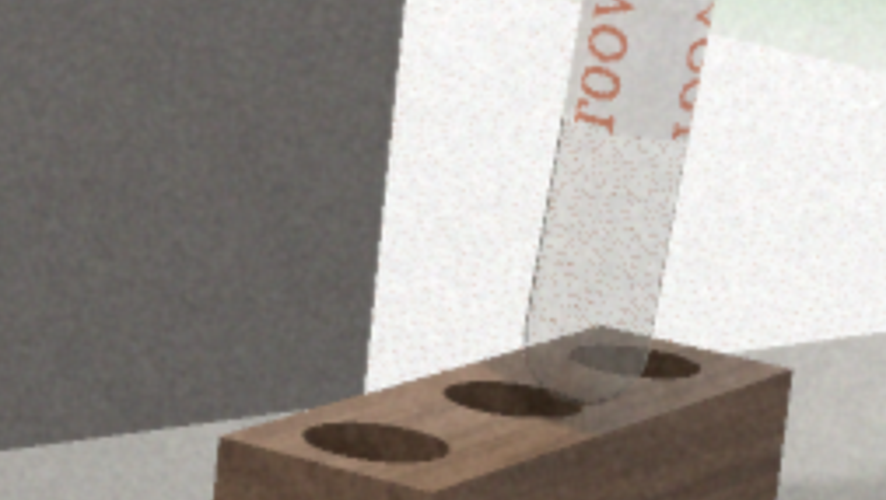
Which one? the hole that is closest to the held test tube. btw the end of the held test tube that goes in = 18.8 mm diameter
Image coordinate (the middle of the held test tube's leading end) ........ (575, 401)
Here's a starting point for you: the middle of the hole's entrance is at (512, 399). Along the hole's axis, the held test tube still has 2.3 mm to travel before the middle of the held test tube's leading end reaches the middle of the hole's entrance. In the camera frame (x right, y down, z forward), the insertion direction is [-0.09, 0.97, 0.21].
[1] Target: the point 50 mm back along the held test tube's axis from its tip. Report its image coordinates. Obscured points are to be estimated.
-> (635, 73)
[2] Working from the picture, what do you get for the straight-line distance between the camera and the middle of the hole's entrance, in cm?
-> 56.2 cm
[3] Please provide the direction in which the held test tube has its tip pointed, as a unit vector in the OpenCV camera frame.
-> [-0.15, 0.97, 0.21]
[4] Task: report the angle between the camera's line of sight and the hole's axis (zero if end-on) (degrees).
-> 76°
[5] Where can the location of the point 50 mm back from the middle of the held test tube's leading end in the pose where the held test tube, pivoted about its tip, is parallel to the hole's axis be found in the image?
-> (613, 70)
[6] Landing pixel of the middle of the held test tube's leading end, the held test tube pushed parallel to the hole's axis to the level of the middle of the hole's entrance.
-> (573, 416)
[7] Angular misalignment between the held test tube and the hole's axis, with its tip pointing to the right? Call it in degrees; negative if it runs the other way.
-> -4
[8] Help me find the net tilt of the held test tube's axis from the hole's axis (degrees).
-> 4°
